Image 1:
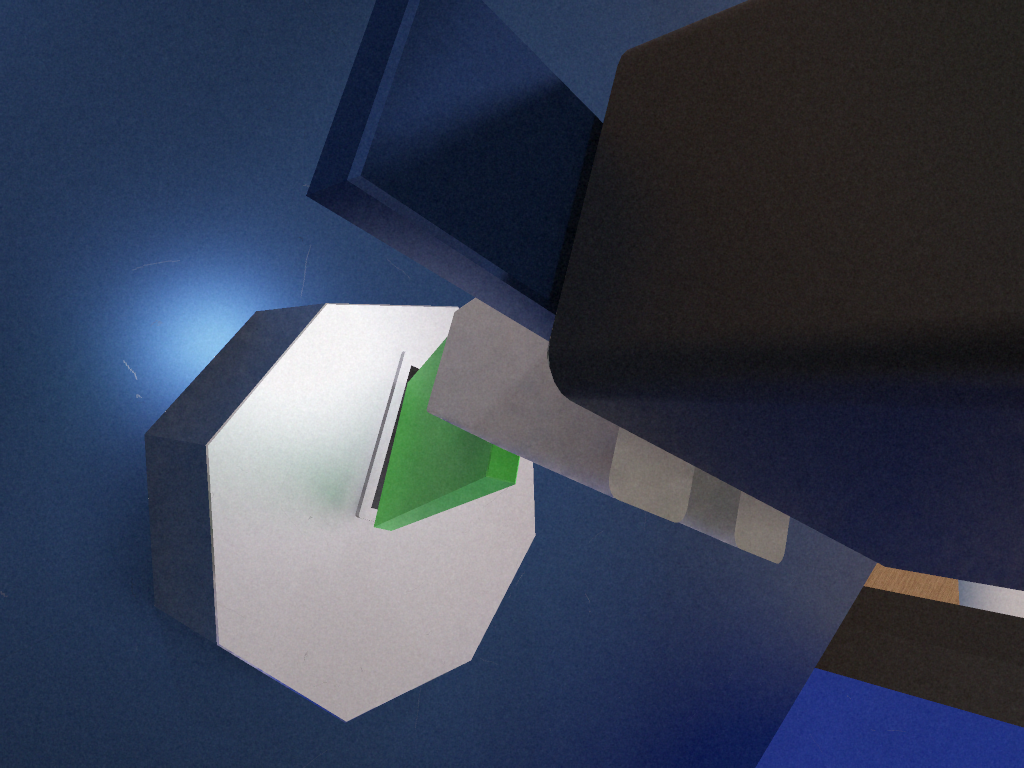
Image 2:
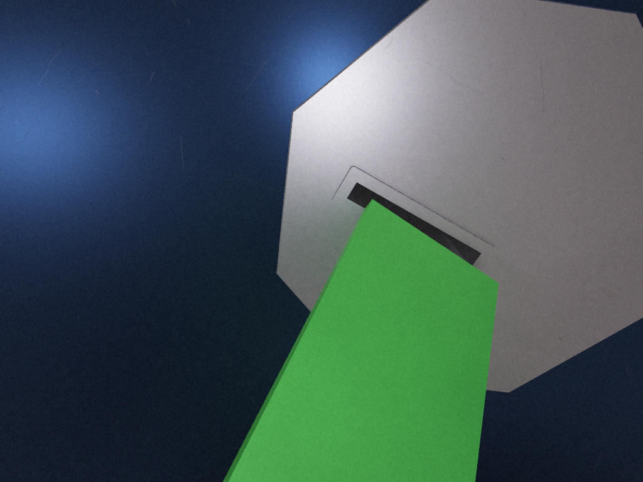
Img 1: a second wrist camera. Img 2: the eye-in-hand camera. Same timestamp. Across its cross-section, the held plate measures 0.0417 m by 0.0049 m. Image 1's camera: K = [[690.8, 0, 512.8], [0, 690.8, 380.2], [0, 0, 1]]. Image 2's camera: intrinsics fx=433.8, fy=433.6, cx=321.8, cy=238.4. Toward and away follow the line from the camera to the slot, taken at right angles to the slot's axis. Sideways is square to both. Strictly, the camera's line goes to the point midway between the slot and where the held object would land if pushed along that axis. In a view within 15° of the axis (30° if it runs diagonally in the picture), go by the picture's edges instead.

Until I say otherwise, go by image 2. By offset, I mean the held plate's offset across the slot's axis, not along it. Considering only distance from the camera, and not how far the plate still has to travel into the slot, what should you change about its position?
Move it closer to the camera

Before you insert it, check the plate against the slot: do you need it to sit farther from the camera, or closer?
Closer

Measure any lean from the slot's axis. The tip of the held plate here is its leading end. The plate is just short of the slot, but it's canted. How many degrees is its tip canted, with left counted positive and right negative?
-29°

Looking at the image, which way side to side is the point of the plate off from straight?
Right

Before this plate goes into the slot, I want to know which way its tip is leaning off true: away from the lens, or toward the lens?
Toward the lens

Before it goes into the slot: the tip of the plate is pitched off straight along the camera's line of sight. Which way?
Toward the lens

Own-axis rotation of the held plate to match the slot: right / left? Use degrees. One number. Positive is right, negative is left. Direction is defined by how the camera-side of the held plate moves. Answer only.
-1
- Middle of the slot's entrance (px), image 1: (398, 437)
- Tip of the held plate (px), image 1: (399, 454)
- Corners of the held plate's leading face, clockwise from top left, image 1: (407, 382), (423, 387), (391, 531), (373, 527)
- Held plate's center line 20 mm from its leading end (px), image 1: (417, 440)
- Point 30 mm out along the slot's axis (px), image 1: (471, 445)
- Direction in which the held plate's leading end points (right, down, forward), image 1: [-0.37, 0.27, 0.89]
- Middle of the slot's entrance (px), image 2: (415, 226)
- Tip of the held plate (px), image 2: (430, 245)
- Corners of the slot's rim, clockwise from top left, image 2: (356, 182), (481, 253), (470, 267), (346, 198)
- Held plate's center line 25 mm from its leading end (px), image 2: (410, 313)
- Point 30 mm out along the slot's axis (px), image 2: (441, 269)
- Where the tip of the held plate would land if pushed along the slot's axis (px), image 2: (427, 239)
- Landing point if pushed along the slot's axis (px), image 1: (389, 453)

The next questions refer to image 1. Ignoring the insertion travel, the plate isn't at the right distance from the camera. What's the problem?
It's too close to the camera.

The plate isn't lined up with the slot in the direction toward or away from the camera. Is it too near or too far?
Too near
